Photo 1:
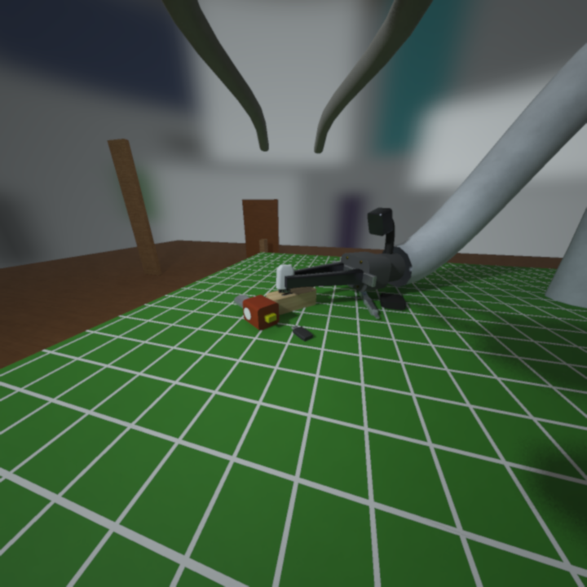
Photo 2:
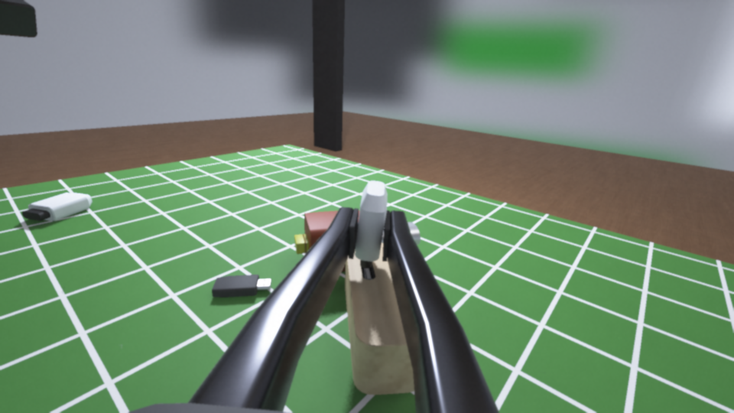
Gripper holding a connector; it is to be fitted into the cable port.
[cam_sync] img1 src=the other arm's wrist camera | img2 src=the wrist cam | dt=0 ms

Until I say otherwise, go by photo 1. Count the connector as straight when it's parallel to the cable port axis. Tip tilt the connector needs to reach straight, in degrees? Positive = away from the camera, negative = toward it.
+6°
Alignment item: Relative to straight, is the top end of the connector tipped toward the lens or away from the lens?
The top end is tipped 6° away from the lens.
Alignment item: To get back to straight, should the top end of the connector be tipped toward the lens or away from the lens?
The top end should be tipped 6° toward the lens.
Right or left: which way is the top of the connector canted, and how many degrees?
Right, 4 degrees
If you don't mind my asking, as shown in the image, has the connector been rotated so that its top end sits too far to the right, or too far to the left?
Its top end sits 4° too far to the right.
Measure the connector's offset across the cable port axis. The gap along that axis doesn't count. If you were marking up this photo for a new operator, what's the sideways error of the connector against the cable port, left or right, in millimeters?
Left, 4 mm
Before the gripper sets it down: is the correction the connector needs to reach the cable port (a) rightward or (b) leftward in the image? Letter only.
a
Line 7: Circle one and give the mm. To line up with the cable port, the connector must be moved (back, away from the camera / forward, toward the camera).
Back, away from the camera, 2 mm
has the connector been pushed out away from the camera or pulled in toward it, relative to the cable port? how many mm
pulled in toward the camera, 2 mm
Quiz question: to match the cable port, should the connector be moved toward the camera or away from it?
Away from it
